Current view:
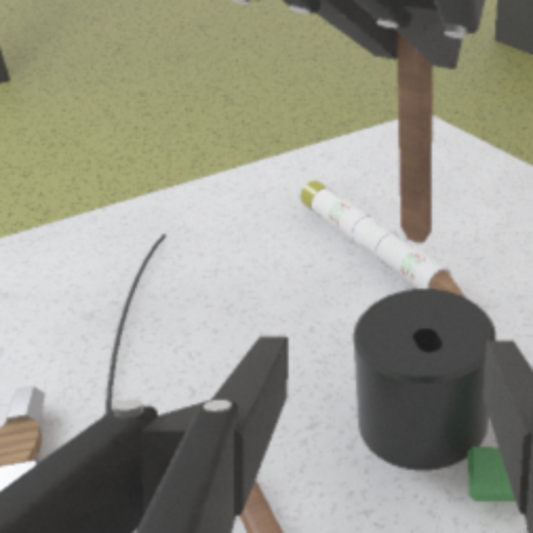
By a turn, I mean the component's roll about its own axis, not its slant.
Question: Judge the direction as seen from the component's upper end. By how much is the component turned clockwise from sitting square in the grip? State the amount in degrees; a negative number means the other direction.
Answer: +20
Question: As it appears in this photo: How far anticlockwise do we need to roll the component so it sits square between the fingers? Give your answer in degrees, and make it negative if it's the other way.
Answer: +20
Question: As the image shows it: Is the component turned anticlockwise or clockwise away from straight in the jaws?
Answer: Clockwise
